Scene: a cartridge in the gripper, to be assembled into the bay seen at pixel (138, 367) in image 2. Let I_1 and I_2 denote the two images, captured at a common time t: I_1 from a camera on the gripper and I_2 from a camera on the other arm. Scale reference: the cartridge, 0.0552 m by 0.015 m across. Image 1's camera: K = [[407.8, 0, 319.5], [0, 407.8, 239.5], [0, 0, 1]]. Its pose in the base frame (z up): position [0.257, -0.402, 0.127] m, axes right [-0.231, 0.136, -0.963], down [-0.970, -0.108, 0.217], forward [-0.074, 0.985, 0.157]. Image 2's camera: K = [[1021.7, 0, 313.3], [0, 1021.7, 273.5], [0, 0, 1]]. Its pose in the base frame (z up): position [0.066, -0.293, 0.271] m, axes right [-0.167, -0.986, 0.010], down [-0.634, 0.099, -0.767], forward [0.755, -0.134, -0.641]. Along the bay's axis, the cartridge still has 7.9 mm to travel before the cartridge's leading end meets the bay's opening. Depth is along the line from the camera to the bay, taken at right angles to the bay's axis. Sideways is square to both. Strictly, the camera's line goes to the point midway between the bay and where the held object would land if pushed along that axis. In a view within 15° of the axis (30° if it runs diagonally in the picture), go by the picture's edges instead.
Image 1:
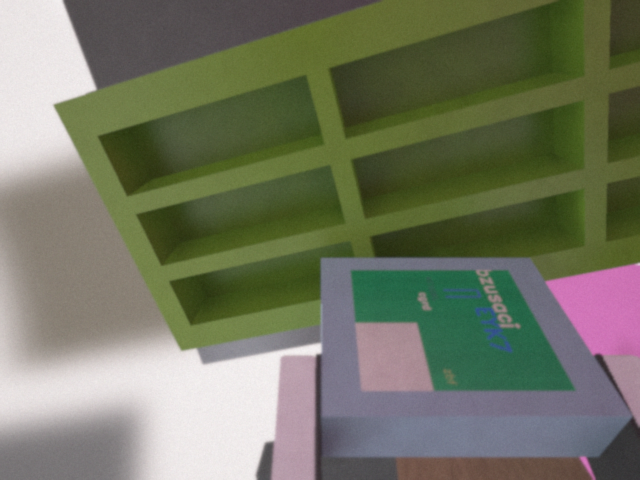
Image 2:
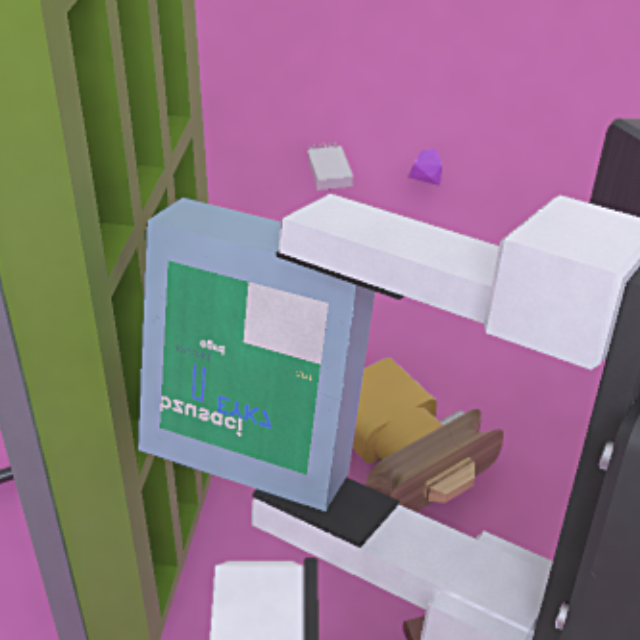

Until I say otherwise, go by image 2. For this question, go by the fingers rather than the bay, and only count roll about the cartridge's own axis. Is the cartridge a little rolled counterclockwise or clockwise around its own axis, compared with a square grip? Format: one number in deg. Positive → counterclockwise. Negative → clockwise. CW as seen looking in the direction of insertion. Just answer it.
0.0
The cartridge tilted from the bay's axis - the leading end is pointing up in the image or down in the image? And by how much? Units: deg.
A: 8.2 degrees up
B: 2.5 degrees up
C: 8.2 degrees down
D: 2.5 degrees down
A
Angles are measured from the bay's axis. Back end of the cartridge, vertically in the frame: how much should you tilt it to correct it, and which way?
8.2°, up
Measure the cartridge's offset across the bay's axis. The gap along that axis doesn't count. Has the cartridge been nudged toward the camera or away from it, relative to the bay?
Toward it
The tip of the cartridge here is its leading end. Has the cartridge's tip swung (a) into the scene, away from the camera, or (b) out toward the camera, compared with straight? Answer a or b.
a
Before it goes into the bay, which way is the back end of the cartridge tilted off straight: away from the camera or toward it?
The back end is tilted 8.4° toward the camera.
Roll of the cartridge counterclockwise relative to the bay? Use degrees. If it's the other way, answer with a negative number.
-15.6
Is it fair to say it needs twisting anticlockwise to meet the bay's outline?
Yes
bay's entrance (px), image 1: [476, 241]
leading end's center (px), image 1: [421, 278]
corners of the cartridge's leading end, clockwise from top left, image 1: [321, 257], [529, 257], [513, 298], [321, 298]
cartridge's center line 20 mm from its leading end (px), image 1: [438, 335]
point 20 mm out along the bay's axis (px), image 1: [500, 277]
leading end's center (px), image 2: [159, 326]
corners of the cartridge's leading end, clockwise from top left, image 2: [147, 220], [182, 197], [170, 416], [138, 449]
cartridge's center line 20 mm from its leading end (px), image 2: [243, 351]
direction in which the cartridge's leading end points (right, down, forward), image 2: [-0.93, -0.24, 0.28]
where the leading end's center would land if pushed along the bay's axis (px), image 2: [125, 322]
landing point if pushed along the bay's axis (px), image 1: [416, 265]
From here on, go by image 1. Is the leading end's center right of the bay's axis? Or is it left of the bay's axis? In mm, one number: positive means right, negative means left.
-17.8
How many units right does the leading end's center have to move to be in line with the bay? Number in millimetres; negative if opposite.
+17.8
